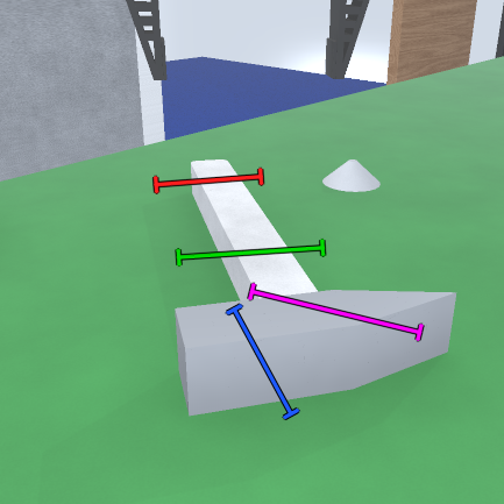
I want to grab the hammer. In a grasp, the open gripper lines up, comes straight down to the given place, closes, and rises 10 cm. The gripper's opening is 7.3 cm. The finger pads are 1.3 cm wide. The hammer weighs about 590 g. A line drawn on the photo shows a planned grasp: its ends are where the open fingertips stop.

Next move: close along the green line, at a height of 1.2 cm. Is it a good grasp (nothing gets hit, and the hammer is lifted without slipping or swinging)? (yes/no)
no
